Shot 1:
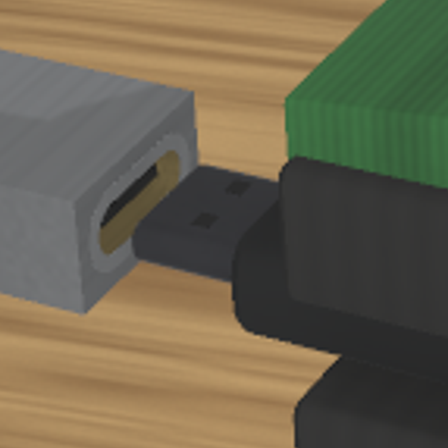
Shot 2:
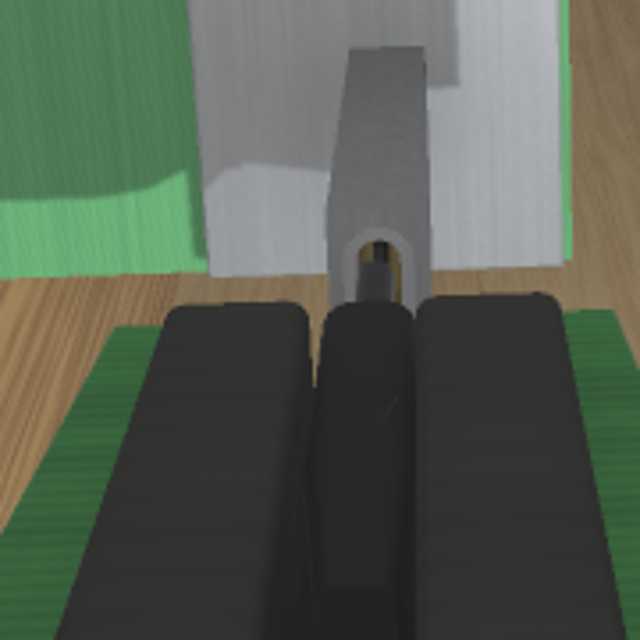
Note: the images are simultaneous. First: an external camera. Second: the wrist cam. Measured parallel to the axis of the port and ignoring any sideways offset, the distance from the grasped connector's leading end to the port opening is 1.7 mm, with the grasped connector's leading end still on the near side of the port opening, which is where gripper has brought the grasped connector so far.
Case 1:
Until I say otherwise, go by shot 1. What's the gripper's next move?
It's lined up and straight, so guide it straight in.
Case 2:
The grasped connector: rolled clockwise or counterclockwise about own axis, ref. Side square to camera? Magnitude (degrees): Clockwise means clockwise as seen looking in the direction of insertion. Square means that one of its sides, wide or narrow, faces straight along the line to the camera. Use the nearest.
35 degrees counterclockwise
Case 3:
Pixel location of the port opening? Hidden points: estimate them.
[139, 201]
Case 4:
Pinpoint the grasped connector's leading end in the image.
[168, 210]
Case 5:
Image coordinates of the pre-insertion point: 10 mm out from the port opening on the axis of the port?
[307, 241]
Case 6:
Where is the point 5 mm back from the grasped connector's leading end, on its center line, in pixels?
[251, 230]
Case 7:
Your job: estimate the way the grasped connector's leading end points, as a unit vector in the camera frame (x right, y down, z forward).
[-0.79, -0.17, 0.59]
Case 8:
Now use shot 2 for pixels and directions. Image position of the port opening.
[380, 298]
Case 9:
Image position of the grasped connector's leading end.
[377, 314]
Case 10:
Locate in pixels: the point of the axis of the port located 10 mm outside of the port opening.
[375, 401]
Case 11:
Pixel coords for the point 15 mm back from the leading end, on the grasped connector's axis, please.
[367, 488]
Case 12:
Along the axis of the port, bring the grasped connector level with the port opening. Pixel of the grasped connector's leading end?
[378, 298]
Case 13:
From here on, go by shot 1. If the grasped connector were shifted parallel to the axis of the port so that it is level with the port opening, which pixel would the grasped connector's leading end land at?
[139, 204]
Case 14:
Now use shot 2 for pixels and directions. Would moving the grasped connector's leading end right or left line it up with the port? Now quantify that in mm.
0.2 mm right
